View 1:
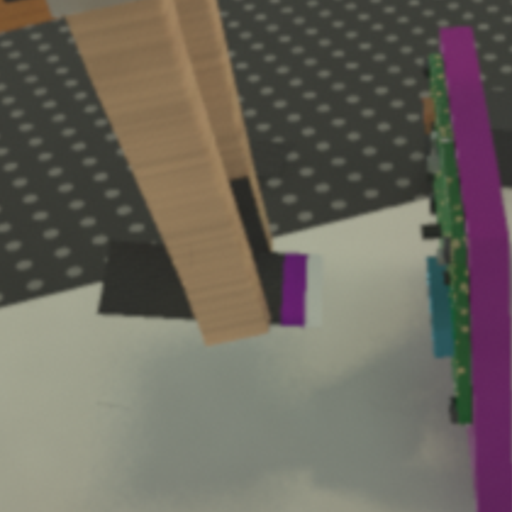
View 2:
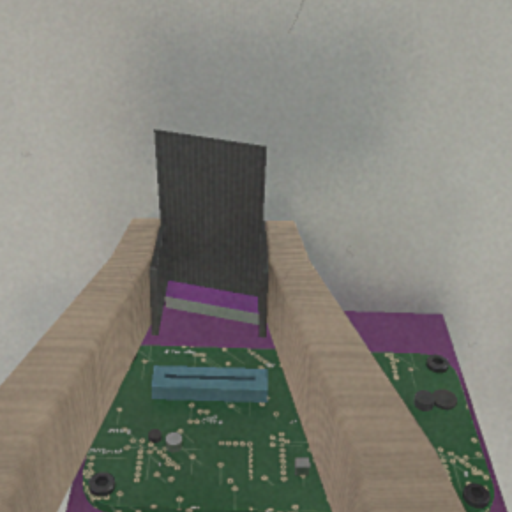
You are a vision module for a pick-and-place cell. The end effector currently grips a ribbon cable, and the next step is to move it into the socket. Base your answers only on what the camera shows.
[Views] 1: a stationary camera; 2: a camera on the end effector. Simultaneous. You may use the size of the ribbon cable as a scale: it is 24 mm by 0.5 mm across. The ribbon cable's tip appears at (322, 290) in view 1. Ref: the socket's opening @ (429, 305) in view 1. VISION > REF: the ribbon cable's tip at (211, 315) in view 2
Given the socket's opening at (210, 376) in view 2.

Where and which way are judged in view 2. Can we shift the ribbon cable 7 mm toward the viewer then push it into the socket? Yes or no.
No. That move goes the wrong way. Swing the ribbon cable's tail end 10° away from the viewer, pivoting on its tip. Turn it 13° anticlockwise, as seen from its tail end. Shift the ribbon cable 7 mm away from the viewer. Then guide it straight in.
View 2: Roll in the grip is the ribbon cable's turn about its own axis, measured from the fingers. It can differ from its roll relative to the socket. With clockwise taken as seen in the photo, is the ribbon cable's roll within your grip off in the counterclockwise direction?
No
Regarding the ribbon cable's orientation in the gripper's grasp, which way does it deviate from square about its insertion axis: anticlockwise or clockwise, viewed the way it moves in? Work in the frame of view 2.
Clockwise
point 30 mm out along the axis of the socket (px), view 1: (313, 313)
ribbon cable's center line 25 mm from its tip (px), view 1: (223, 284)
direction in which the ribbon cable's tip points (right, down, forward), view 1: [0.99, 0.10, 0.14]
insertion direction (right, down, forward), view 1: [1.00, -0.05, 0.06]
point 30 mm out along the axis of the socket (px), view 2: (211, 290)
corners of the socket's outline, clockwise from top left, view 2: (165, 373), (255, 376), (255, 380), (165, 377)
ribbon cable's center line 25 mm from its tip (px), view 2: (211, 243)
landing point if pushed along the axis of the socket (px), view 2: (210, 394)
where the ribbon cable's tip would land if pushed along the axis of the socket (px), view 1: (428, 283)
